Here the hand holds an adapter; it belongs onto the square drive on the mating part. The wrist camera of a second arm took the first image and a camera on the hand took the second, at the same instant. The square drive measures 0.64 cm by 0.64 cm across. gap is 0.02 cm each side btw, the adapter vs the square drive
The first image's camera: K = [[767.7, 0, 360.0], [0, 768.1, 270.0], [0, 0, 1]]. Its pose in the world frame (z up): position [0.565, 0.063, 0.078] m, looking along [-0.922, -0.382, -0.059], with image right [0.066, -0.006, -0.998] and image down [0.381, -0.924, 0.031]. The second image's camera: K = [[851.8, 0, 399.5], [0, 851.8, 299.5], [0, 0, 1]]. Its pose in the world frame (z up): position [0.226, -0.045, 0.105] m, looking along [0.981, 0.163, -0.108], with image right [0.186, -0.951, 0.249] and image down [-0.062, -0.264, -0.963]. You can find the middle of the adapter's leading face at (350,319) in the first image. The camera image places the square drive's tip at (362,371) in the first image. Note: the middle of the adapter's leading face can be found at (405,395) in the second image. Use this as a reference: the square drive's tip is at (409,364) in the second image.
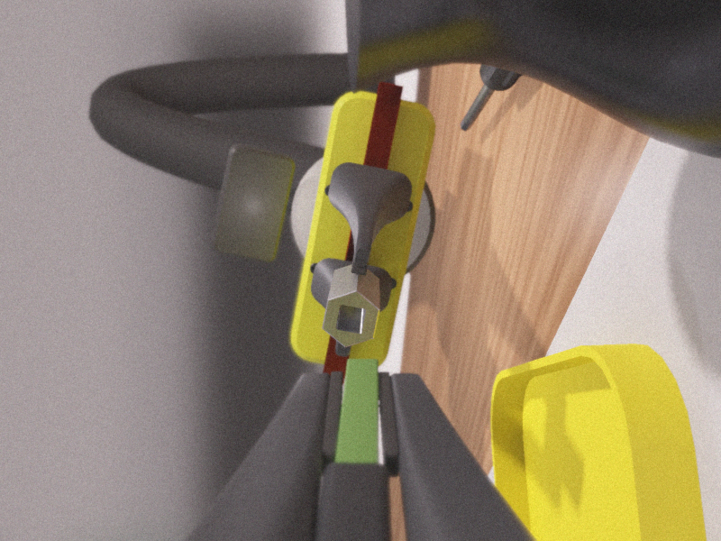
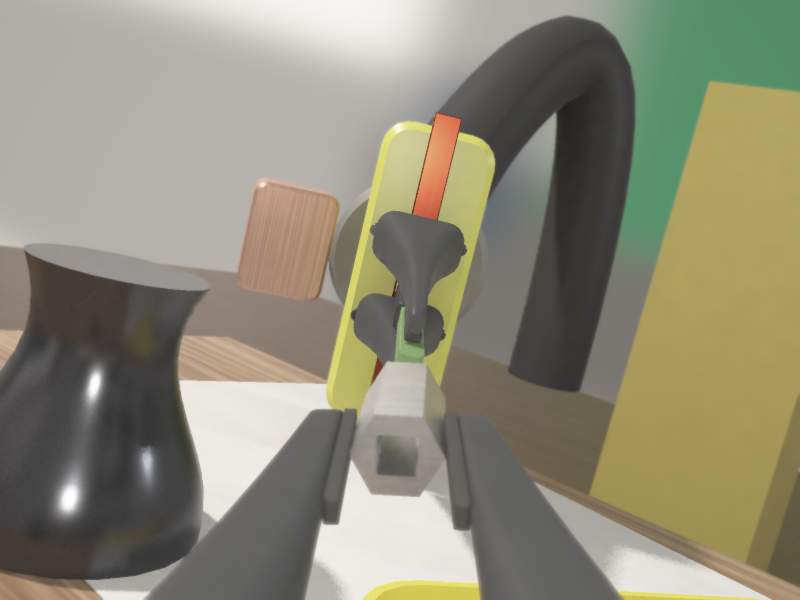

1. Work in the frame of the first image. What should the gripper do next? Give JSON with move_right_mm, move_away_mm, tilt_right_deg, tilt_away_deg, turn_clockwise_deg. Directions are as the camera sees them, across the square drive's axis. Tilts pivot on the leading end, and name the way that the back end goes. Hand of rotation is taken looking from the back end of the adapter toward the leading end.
{"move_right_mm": 3.8, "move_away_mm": 1.2, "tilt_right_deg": 0, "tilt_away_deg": 2, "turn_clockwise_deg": 11}
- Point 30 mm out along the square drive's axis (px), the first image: (364,332)
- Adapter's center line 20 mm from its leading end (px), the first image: (353,298)
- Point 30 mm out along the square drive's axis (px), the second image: (408,403)
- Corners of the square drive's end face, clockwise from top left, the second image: (401,351), (422,356), (417,376), (396,372)
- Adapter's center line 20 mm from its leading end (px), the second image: (400,429)
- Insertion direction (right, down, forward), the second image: [0.01, -0.19, 0.98]
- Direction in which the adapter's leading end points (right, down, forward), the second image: [0.05, -0.19, 0.98]
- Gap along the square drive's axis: 37 mm
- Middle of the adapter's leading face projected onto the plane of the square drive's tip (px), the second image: (406,348)
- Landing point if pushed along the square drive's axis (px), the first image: (345,364)
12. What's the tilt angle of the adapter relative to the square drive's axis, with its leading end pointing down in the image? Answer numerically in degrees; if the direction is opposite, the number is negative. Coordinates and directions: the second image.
+0.4
